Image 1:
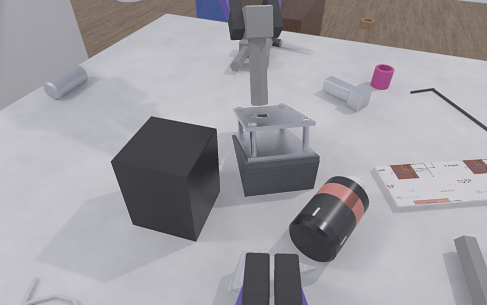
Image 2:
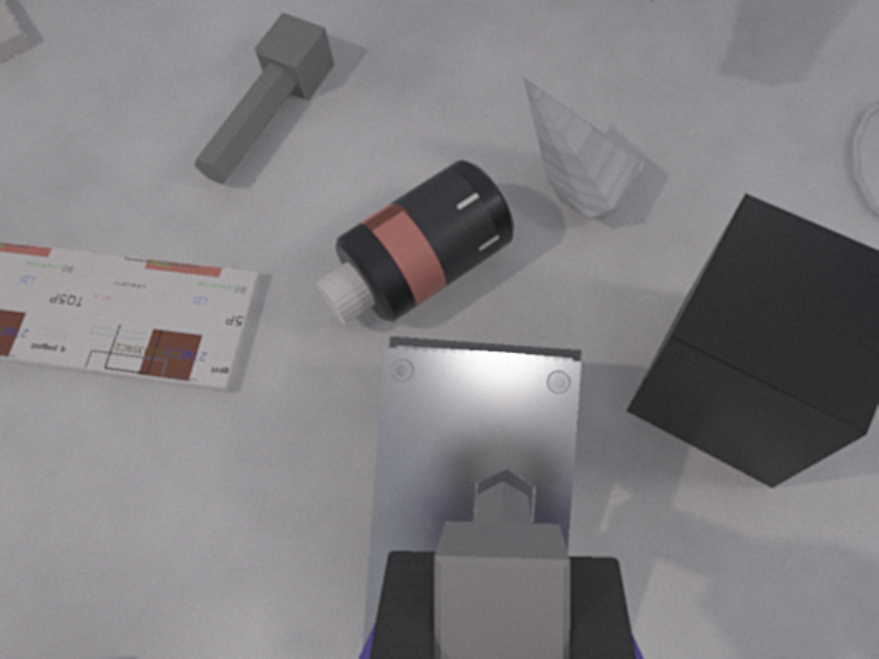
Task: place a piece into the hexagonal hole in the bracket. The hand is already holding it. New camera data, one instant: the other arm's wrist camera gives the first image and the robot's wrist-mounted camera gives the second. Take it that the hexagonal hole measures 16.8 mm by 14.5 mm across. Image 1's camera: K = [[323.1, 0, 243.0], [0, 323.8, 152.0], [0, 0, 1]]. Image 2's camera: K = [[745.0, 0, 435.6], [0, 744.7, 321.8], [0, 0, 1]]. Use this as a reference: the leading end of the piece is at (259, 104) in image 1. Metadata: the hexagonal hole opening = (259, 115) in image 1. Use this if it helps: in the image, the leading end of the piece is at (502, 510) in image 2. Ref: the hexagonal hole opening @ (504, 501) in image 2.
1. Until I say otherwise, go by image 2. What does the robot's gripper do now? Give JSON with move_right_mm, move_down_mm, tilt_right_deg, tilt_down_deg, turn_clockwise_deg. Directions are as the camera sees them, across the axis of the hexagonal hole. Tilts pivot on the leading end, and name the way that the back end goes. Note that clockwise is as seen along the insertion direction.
{"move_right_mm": 0.5, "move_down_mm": 0.0, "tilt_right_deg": 0, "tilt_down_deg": 0, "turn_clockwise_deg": 4}
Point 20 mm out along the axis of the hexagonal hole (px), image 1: (258, 91)
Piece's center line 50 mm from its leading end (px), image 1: (257, 39)
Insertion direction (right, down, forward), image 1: [0.05, 0.95, 0.31]
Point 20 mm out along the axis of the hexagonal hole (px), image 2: (504, 521)
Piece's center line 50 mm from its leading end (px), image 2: (502, 577)
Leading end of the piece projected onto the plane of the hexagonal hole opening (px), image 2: (502, 501)
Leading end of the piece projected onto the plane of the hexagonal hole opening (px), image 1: (259, 115)

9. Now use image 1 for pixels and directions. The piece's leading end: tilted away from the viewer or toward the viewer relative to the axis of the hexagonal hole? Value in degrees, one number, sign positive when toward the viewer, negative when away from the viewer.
0
